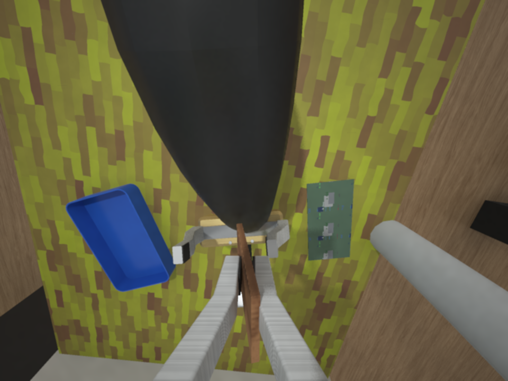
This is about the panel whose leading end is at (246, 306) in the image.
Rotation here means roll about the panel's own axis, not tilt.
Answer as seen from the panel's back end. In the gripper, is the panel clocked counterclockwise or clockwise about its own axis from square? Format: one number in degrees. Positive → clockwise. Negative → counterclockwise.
-10.6

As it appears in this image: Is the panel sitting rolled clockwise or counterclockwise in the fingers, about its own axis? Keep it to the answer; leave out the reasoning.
Counterclockwise

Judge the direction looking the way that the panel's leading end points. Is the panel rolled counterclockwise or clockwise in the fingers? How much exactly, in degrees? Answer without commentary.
Counterclockwise, 10.6°
